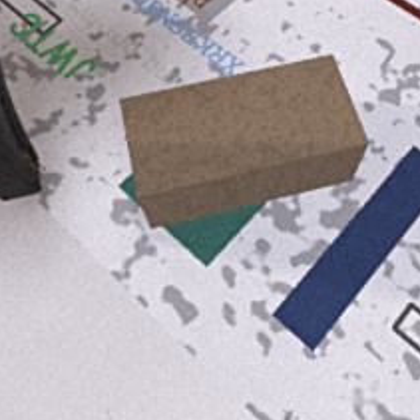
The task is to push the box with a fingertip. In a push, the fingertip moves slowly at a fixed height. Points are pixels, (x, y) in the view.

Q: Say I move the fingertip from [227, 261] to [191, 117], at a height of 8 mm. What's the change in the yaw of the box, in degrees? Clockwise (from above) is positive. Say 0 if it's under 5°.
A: 54
